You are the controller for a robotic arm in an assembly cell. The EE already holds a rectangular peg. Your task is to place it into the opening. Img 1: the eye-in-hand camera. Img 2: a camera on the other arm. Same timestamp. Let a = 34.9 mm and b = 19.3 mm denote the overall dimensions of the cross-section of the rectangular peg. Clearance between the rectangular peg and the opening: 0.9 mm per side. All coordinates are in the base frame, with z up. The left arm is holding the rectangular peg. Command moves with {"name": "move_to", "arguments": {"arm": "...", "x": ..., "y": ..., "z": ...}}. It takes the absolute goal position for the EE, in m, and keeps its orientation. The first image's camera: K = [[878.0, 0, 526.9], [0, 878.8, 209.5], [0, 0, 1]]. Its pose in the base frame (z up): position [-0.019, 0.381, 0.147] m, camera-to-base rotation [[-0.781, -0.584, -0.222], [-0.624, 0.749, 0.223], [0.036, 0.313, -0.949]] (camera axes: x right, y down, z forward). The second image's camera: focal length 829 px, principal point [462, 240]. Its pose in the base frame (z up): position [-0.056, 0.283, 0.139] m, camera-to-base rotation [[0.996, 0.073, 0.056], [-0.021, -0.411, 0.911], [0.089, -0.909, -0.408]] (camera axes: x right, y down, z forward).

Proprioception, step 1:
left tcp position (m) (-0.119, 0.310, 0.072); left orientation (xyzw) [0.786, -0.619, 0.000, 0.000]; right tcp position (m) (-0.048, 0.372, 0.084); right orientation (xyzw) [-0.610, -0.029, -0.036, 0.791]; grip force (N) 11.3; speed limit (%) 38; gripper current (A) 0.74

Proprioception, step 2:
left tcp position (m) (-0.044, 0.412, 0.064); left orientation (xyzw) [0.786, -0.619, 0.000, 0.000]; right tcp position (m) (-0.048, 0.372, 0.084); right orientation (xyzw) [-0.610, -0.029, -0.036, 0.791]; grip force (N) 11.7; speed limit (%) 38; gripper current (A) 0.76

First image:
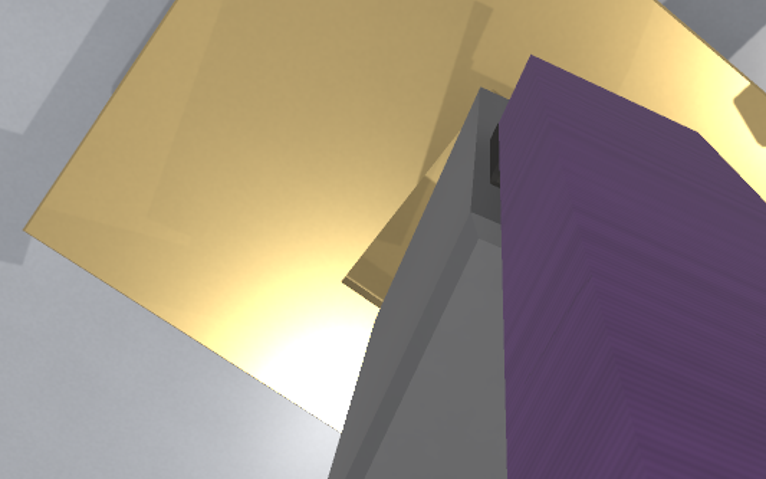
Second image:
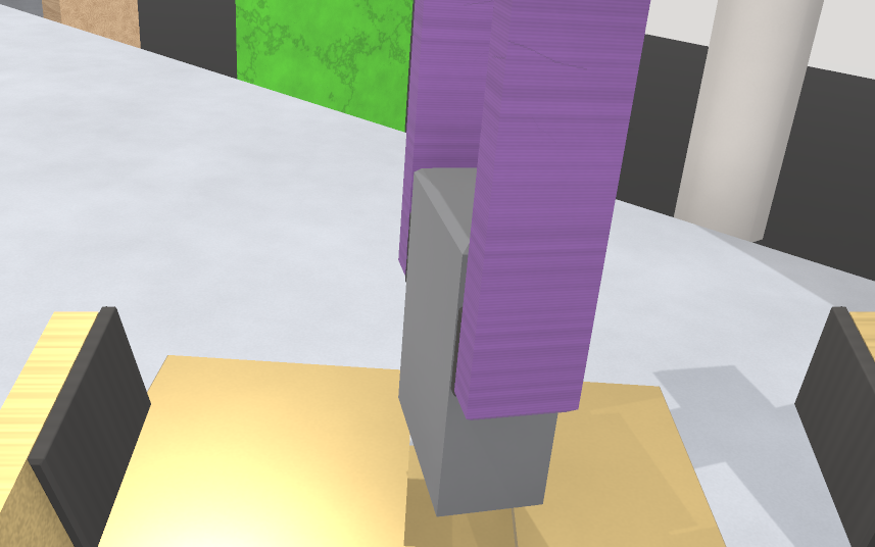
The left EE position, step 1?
(-0.119, 0.310, 0.072)

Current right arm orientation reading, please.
[-0.610, -0.029, -0.036, 0.791]

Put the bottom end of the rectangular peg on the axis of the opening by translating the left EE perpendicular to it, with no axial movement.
{"name": "move_to", "arguments": {"arm": "left", "x": -0.044, "y": 0.417, "z": 0.064}}
